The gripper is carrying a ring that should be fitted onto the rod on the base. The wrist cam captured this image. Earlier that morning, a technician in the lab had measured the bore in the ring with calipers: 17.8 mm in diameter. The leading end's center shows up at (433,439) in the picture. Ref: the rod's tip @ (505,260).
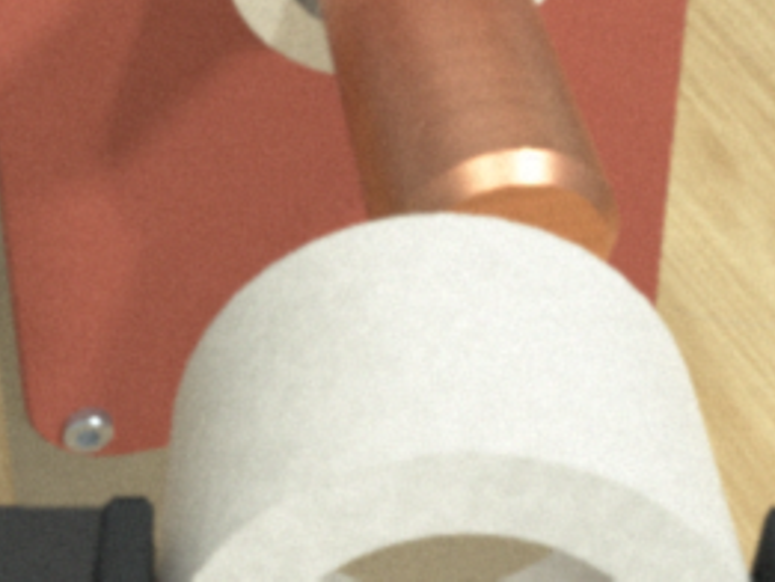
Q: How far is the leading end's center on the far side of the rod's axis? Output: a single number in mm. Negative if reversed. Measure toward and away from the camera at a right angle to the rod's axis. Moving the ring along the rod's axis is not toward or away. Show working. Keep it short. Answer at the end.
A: Leading end at (433,439), rod at (505,260)
Gap along the axis ≈ 10.7 mm
Pushed straight on, it lands at (388,251)
Its miss has a component of 44.0 px towards the camera
Scale that way ≈ 12.69 px/mm
Offset = 44.0 / 12.69 = 3.5 mm
Final answer: -3.5
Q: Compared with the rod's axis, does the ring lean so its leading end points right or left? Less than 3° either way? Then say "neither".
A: right
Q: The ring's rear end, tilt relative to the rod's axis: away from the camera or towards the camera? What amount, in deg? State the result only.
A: 13° towards
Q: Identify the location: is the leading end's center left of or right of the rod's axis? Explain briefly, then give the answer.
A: Leading end at (433,439), rod at (505,260)
Gap along the axis ≈ 10.7 mm
Pushed straight on, it lands at (388,251)
Its miss has a component of 110.7 px left
Scale that way ≈ 18.39 px/mm
Offset = 110.7 / 18.39 = 6.0 mm
Final answer: left
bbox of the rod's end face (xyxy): [404, 182, 605, 334]
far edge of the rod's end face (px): (523,327)
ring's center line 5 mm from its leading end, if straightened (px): (458,544)
